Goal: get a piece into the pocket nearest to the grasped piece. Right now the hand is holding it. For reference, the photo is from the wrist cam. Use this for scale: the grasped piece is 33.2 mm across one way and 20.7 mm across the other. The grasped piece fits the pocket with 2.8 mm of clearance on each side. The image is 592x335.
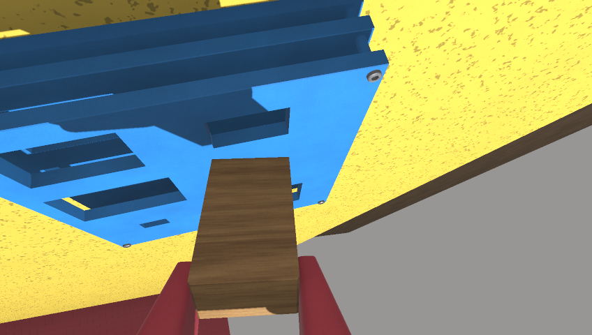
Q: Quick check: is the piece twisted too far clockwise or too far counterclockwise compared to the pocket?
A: clockwise
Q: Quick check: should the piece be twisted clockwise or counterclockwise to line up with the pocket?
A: counterclockwise
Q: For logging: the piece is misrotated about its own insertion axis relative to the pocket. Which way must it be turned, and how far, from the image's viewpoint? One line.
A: counterclockwise 2 degrees
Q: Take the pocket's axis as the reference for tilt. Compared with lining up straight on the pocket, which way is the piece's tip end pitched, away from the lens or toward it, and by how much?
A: Away from the lens, 31°
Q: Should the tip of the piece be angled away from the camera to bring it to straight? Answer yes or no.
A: no
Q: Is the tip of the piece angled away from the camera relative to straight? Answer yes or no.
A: yes
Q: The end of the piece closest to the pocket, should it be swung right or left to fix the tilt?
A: It should be swung left.
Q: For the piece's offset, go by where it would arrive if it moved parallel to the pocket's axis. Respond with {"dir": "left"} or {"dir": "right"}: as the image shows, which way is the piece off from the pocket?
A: {"dir": "left"}
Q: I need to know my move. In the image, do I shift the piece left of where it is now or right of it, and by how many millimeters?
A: Right of it, 3.4 mm
